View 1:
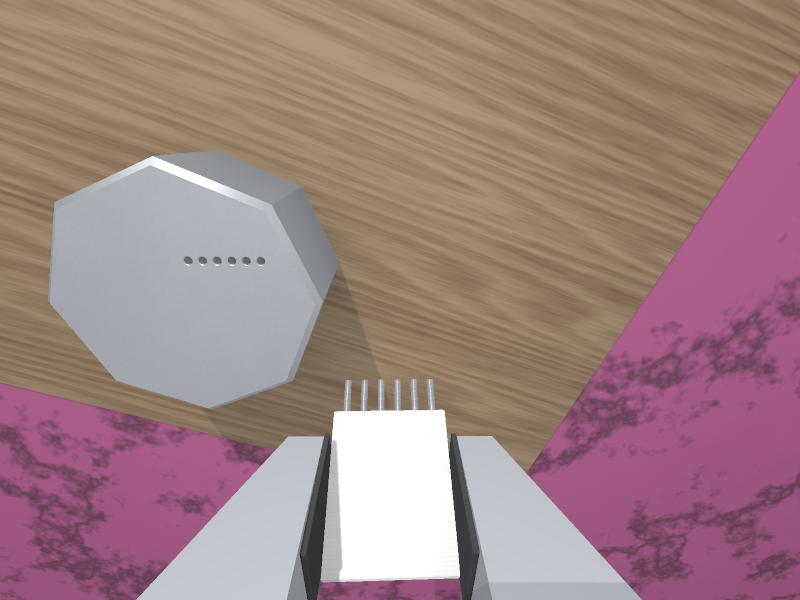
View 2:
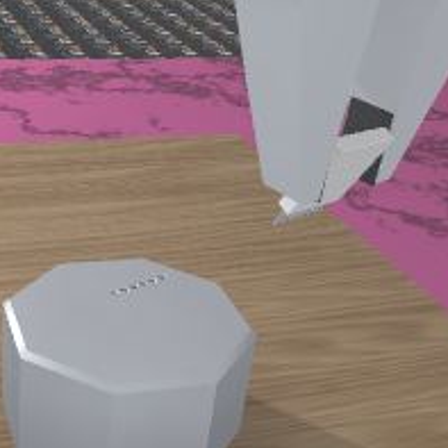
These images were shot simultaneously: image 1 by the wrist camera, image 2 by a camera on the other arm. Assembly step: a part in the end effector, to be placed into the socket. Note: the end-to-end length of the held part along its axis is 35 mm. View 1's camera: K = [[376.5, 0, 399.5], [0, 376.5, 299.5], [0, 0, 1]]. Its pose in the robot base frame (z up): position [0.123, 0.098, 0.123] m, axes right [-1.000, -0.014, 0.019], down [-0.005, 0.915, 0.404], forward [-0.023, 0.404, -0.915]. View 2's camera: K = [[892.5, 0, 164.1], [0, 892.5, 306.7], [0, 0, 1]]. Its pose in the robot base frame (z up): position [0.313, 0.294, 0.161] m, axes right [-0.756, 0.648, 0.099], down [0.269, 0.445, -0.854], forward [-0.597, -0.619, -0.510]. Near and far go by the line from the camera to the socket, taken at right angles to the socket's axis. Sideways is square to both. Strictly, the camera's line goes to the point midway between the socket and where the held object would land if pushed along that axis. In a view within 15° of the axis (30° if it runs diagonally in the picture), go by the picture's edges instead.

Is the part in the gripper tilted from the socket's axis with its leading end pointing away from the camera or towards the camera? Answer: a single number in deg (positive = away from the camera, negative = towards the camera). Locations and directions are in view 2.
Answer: 21
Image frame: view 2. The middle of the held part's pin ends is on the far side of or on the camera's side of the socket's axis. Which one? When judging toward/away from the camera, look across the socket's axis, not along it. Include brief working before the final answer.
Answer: View 2: leading end at [294, 217], socket at [138, 284]
View 1: leading end at [389, 380], socket at [224, 261]
Let g be the gap along the axis, d the offset away from view 2's camera, and s the offset to the right in view 2
s ≈ 42.0 mm
In view 2 it looks 23.9 mm out along the axis: 0.87 g + 0.49 d - 0.05 s = 23.9
In view 1 it looks -8.2 mm out along the axis: 0.49 g - 0.86 d - 0.11 s = -8.2
Solving: g = 20.8 mm, d = 16.0 mm
Answer: far side
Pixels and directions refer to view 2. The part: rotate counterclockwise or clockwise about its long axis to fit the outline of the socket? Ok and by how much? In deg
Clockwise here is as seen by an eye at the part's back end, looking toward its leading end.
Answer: 0 degrees
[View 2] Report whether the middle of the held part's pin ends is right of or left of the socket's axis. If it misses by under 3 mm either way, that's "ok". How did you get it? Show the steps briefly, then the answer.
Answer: Leading end at [294, 217], socket at [138, 284]
Gap along the axis ≈ 20.7 mm
Pushed straight in, it lands at [283, 279]
Its miss has a component of 142.2 px right
Scale that way ≈ 3.39 px/mm
Offset = 142.2 / 3.39 = 41.9 mm
Answer: right
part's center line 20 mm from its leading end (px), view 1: [390, 481]
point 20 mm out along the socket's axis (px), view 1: [182, 293]
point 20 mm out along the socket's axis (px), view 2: [144, 222]
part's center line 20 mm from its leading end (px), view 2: [333, 173]
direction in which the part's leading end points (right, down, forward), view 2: [-0.42, 0.52, 0.74]
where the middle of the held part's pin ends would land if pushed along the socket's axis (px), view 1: [389, 334]
